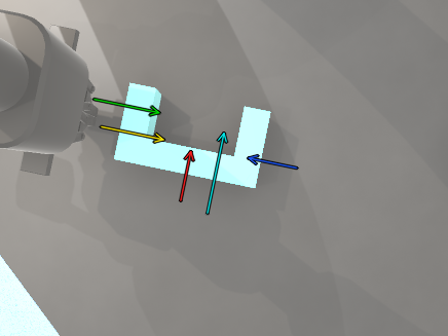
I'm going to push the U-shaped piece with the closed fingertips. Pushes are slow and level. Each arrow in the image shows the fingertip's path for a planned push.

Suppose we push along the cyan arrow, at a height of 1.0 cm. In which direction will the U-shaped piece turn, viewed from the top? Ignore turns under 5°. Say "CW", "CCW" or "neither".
CCW
